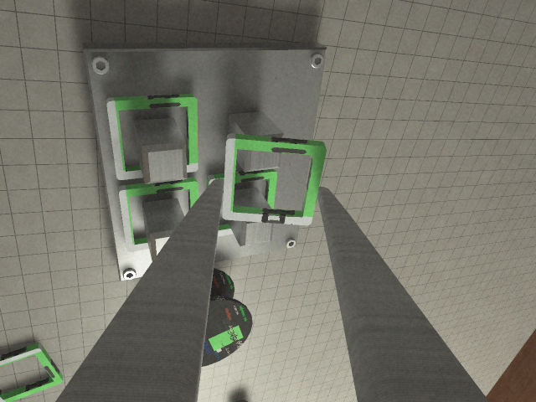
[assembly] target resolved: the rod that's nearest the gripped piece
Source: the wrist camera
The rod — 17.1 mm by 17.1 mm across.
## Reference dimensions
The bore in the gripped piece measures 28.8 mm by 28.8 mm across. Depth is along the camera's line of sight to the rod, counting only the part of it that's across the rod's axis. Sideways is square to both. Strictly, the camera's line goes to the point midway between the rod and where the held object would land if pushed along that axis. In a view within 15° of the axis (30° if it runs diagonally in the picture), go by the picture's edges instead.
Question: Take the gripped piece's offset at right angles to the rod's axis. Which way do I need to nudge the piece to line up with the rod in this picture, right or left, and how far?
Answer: Right, 4 mm
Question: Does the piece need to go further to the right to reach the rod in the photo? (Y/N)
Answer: Y
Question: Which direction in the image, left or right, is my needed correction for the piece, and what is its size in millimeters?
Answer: Right, 4 mm
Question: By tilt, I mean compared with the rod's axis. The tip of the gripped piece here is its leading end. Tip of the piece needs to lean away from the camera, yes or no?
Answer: No
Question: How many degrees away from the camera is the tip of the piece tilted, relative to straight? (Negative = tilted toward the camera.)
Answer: 12°
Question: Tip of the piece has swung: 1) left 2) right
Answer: 2
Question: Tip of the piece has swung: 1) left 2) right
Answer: 2
